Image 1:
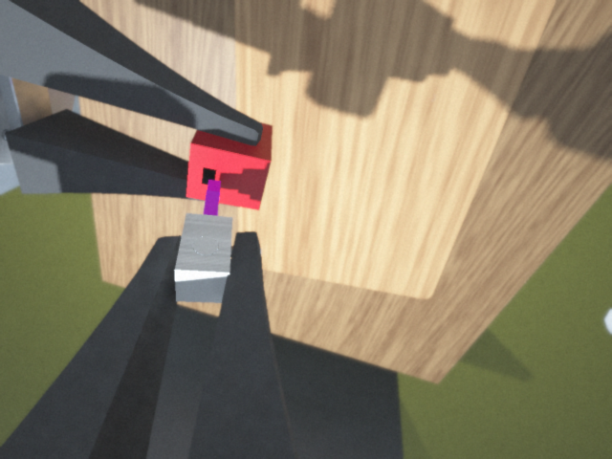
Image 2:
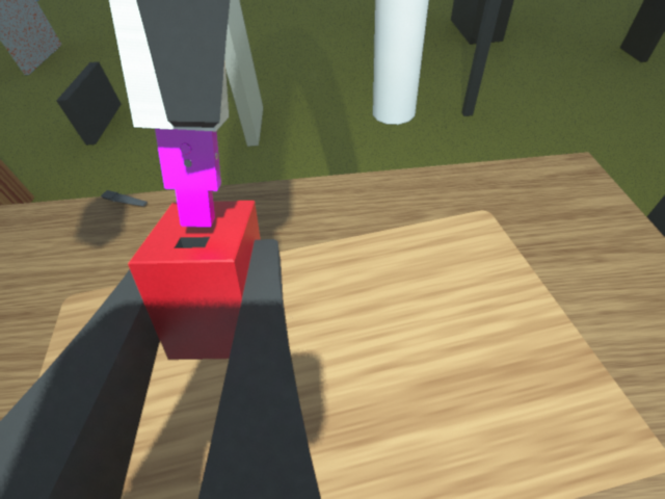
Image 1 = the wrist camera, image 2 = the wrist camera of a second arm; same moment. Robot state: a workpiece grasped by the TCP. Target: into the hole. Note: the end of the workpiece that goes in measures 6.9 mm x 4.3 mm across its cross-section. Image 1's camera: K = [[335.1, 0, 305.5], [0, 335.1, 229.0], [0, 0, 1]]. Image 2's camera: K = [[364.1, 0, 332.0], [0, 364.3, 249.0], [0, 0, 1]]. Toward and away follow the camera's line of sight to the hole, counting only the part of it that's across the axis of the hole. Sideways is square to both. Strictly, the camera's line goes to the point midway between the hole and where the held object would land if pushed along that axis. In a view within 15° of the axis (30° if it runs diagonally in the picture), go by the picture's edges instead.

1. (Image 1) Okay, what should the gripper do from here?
Swing the workpiece's back end 5 degrees left and 4 degrees to the near side, pivoting on its tip. Twist it 3 degrees clockwise, as seen from its back end. Move the workpiece 3 mm left and 1 mm to the near side. Then push it straight in.
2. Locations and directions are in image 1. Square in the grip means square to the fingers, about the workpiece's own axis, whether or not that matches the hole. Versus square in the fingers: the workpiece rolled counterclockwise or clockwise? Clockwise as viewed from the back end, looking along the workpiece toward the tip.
Clockwise
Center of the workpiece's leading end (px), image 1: (214, 187)
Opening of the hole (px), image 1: (208, 176)
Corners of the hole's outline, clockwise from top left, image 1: (203, 167), (216, 169), (214, 186), (201, 183)
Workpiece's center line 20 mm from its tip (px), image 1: (209, 224)
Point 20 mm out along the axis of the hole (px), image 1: (199, 208)
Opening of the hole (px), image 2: (192, 242)
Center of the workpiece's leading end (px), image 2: (198, 222)
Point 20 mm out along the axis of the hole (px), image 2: (169, 162)
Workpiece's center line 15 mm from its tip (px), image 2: (190, 160)
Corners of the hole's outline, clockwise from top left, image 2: (180, 237), (210, 236), (205, 247), (173, 248)
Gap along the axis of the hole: 4 mm
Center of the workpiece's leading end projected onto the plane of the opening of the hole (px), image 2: (201, 236)
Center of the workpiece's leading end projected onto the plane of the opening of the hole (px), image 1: (215, 181)
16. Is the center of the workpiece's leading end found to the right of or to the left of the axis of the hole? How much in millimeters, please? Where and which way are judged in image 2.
2 mm right
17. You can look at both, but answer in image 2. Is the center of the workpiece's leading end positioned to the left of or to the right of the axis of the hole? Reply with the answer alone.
Right
